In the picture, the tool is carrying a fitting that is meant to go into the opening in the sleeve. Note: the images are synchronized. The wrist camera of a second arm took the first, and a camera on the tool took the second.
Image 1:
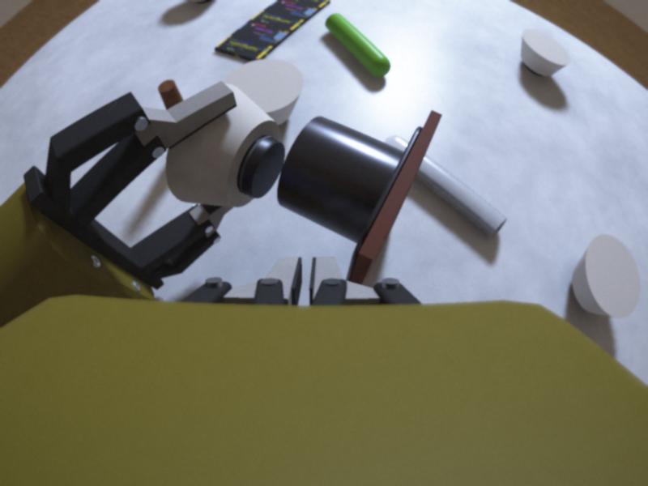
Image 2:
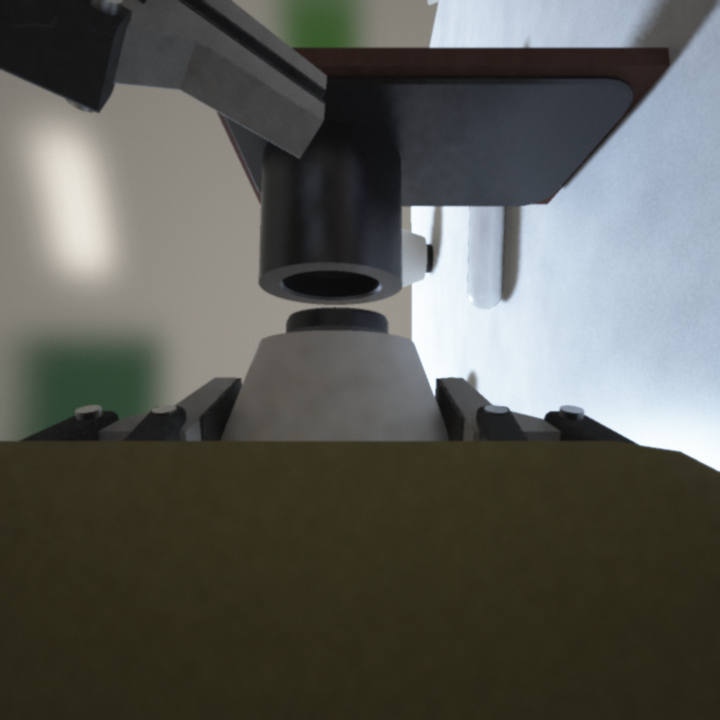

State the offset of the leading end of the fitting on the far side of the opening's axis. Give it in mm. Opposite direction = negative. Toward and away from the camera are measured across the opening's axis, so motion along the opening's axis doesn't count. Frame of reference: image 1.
-2.3

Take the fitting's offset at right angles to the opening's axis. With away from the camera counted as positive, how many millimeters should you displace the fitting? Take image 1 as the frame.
2.3 mm
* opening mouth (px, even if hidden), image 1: (303, 162)
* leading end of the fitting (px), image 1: (269, 170)
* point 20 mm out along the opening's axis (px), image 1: (263, 144)
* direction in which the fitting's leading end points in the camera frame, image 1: [0.88, 0.44, -0.16]
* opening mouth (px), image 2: (331, 287)
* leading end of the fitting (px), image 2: (337, 319)
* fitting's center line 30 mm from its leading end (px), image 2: (337, 433)
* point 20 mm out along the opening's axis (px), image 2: (330, 355)
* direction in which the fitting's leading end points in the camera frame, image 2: [0.00, -0.99, 0.13]
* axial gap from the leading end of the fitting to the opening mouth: 11.5 mm
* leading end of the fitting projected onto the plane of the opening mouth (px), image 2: (338, 277)
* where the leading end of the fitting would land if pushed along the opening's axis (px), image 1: (292, 181)

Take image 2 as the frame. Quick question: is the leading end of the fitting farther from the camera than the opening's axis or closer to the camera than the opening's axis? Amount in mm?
closer, 9.3 mm

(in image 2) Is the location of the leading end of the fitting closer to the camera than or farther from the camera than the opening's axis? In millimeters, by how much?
closer, 9.3 mm
